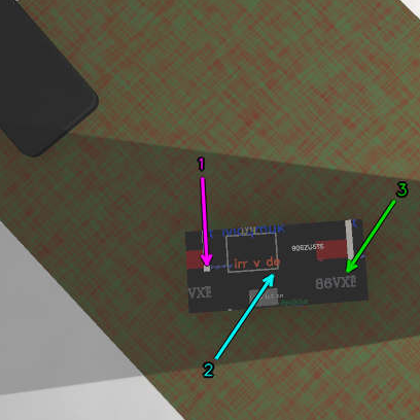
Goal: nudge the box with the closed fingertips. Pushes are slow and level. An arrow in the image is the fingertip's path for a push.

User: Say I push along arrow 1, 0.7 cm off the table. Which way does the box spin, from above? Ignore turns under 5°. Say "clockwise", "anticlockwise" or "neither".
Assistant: anticlockwise
